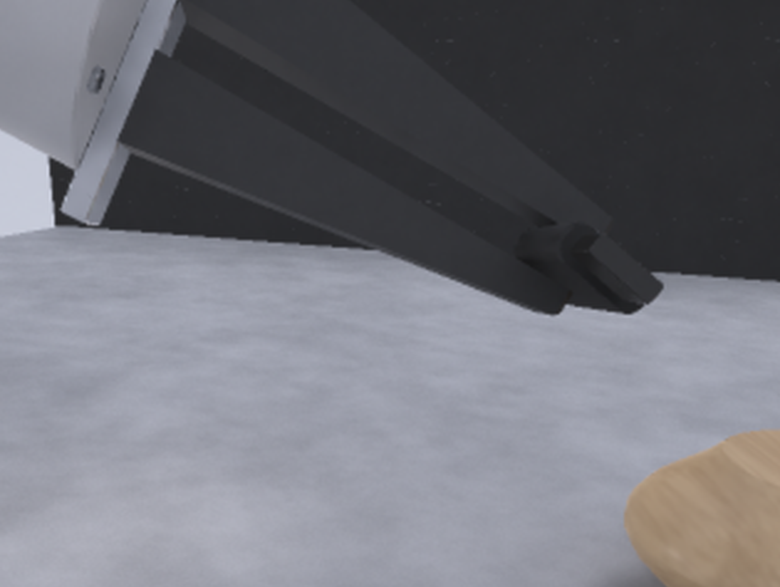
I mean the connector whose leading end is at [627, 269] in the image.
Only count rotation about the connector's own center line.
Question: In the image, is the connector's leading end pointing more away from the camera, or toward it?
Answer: Toward
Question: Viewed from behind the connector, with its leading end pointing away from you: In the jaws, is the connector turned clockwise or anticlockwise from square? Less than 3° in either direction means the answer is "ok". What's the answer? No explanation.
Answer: Anticlockwise
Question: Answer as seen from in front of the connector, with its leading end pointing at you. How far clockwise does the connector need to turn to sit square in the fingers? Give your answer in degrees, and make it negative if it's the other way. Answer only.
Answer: -9.9
